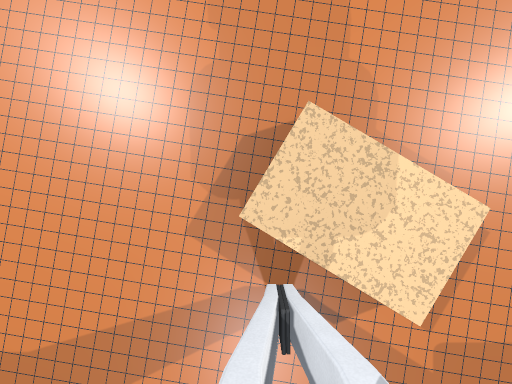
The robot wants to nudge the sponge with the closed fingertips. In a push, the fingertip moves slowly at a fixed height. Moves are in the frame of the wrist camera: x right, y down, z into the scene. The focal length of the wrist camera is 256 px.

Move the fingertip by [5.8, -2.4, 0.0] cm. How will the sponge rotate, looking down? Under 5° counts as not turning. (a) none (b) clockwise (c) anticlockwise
c

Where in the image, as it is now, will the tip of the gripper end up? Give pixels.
[388, 256]

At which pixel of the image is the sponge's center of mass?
[353, 210]

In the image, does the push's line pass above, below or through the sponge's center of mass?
Below it

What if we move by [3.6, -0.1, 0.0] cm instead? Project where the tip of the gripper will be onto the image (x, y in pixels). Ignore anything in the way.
[348, 299]

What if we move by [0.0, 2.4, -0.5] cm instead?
[280, 352]

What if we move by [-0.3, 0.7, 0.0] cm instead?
[273, 314]
